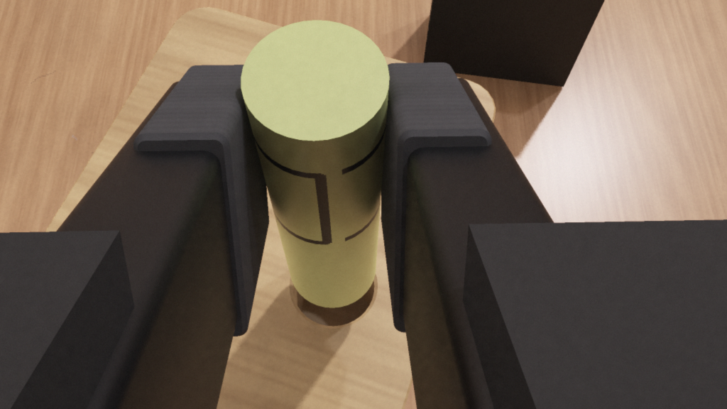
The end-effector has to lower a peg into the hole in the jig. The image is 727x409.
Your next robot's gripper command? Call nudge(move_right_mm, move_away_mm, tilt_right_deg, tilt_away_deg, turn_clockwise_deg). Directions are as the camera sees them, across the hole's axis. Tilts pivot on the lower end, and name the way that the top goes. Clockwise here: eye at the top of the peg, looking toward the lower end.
nudge(-0.1, 0.0, 0, 0, 0)
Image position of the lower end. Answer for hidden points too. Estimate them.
(332, 266)
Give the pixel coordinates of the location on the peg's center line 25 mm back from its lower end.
(326, 202)
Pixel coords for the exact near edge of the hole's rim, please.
(336, 324)
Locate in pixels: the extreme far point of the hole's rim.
(330, 247)
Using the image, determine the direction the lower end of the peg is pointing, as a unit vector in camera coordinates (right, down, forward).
[-0.01, 0.44, 0.90]
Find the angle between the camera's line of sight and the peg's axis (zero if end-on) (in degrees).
21
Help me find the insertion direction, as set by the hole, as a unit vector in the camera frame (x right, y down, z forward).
[-0.01, 0.44, 0.90]
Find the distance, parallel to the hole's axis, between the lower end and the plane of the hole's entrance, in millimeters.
10.0 mm
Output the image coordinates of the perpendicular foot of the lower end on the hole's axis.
(332, 266)
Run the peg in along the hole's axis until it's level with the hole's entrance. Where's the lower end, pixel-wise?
(334, 285)
